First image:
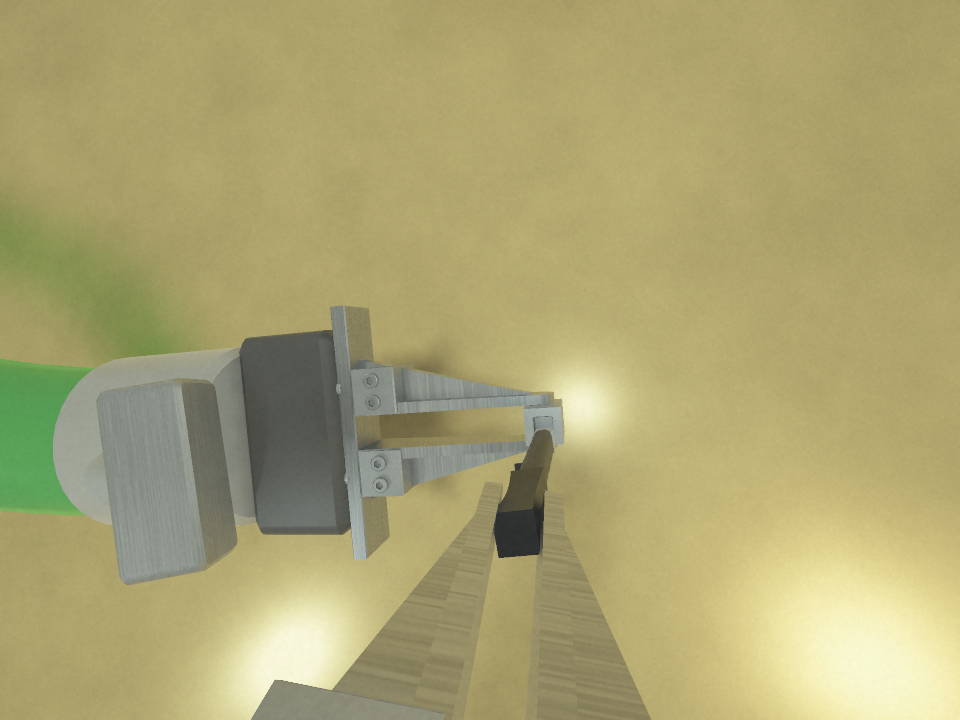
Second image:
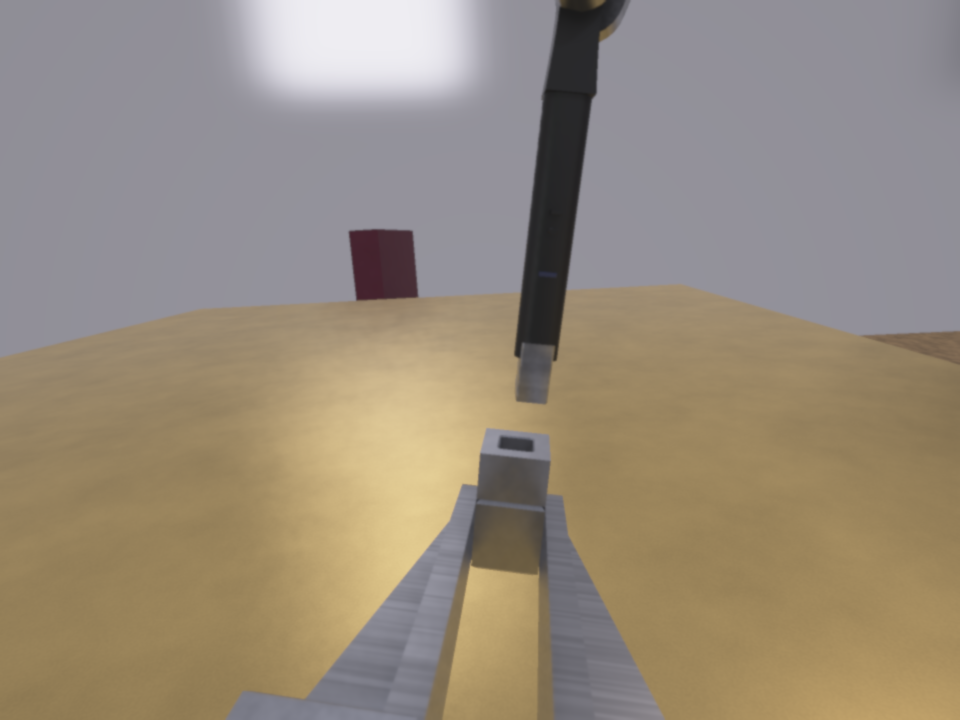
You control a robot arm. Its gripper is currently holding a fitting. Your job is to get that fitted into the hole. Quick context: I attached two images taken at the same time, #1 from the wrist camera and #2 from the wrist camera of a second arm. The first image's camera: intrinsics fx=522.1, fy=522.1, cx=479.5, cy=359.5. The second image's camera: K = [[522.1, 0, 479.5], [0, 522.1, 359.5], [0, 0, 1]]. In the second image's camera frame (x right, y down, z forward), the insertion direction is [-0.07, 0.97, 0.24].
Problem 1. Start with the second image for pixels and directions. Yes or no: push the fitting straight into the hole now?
No. Twist the fitting 5° clockwise, as seen from its back end. Shift the fitting 1.7 mm left and 1.2 mm closer to the camera. Then guide it straight in.
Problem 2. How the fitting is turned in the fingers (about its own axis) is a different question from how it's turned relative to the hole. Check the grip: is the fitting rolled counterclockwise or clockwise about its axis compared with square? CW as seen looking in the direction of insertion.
Counterclockwise
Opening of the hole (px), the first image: x=543, y=426
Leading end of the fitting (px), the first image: x=545, y=436
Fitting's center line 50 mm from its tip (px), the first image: x=530, y=484
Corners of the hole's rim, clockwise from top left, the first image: x=532, y=417, x=552, y=416, x=553, y=435, x=534, y=436
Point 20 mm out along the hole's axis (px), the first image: x=539, y=438
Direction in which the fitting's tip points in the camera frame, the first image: [0.19, -0.07, 0.98]
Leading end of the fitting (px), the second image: x=530, y=398
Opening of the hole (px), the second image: x=516, y=443
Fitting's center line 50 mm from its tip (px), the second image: x=566, y=107
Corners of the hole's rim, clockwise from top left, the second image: x=500, y=435, x=533, y=438, x=533, y=452, x=498, y=448
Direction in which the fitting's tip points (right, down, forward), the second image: [-0.09, 0.96, 0.26]
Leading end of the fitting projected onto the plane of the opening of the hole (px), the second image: x=525, y=441
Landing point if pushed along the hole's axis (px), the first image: x=547, y=431
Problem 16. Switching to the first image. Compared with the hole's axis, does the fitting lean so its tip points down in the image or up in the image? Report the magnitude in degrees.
Up, 1°
